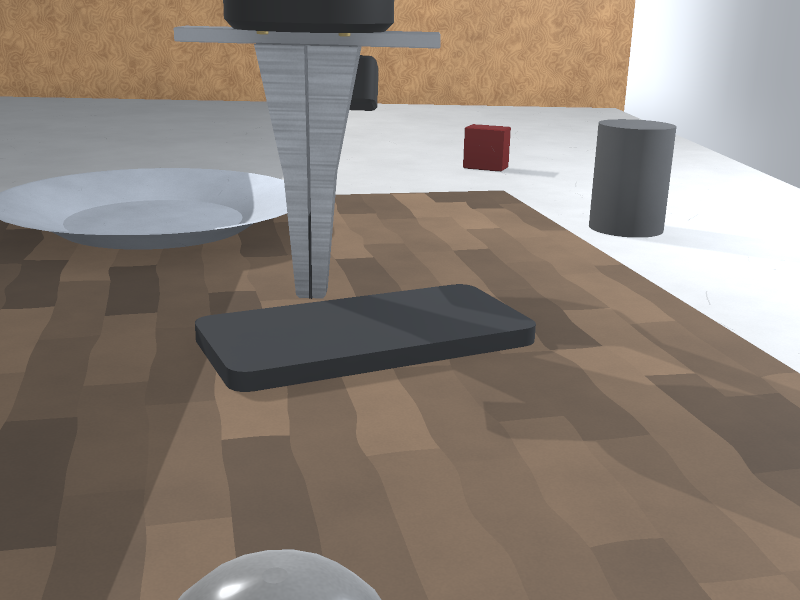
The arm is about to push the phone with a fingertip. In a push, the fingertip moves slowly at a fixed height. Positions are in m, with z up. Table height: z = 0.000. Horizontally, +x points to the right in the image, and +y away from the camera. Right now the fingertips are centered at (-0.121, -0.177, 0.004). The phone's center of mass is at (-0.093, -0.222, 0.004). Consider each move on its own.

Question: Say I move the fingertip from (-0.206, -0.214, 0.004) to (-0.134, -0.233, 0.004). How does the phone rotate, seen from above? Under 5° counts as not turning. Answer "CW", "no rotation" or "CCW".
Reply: CCW

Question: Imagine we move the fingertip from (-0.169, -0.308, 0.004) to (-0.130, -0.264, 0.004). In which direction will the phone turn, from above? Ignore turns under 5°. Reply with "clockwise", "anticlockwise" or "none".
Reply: none

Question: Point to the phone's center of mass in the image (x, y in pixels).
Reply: (367, 330)

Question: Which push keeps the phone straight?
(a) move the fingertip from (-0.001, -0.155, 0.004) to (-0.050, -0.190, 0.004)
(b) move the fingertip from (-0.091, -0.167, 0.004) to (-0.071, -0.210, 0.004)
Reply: (a)

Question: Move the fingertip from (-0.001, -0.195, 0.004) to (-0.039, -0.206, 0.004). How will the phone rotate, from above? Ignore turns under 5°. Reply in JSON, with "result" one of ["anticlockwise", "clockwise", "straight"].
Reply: {"result": "straight"}

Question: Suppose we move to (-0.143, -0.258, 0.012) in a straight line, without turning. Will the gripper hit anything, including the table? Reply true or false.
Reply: true

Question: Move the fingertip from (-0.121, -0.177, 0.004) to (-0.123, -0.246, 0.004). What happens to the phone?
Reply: It slides, and turns counterclockwise by about 35° (seen from above).

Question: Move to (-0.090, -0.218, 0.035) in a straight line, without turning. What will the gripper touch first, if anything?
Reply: Nothing

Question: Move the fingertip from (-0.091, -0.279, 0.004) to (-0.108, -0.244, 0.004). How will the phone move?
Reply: It slides, and turns clockwise by about 15° (seen from above).

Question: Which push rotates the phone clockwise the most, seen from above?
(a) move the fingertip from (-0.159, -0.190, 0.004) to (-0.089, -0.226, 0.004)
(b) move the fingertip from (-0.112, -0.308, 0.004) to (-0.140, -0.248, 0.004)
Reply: (b)

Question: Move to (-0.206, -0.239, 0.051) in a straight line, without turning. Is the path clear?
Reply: Yes.

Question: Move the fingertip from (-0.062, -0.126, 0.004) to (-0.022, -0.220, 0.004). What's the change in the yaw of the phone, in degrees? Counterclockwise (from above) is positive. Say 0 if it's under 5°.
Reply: -35

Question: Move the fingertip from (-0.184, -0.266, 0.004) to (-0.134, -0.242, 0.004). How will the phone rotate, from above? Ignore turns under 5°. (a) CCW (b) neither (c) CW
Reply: b

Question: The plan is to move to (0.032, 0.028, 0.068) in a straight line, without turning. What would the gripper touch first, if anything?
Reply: Nothing
